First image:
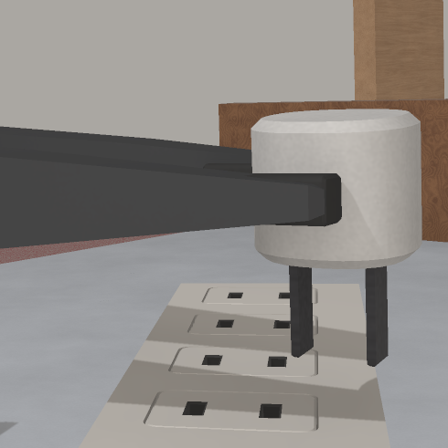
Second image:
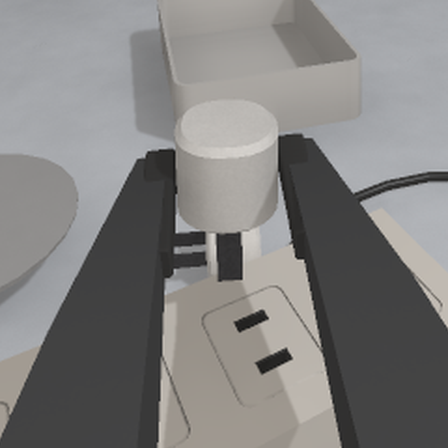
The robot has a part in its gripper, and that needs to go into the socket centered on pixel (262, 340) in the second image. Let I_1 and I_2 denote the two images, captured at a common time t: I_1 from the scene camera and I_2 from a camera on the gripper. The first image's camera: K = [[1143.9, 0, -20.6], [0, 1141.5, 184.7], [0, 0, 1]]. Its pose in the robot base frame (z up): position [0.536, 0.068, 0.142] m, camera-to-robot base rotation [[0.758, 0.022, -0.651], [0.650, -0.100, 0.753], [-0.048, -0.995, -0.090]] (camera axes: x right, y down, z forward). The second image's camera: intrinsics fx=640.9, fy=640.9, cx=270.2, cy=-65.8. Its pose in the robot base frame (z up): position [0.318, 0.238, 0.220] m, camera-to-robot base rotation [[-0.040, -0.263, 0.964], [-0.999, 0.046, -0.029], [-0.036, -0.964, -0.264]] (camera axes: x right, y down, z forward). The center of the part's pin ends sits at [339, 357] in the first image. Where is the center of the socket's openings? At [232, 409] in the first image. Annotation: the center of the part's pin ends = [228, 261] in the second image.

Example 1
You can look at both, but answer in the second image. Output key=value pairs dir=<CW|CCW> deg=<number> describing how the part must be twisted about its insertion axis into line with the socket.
dir=CCW deg=20
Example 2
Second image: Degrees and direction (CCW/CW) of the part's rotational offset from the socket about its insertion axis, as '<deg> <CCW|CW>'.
20 CW
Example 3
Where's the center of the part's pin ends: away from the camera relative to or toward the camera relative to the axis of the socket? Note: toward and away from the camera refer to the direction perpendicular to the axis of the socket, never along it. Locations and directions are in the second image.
Away
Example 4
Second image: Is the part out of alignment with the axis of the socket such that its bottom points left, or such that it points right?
Left
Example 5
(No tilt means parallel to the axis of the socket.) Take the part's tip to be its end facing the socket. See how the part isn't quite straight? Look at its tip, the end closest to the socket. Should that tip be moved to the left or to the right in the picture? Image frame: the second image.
Right
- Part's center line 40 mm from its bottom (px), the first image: [334, 119]
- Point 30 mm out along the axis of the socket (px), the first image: [227, 237]
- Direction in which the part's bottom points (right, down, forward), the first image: [0.06, 0.99, 0.13]
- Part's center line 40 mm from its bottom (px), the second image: [226, 124]
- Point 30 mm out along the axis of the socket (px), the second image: [257, 236]
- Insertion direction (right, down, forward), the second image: [0.04, 0.96, 0.26]
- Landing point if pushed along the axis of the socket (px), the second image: [230, 290]
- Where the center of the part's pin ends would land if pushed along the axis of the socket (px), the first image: [340, 411]
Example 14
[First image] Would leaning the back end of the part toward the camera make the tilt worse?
Yes
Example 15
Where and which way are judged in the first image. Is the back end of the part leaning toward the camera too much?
Yes
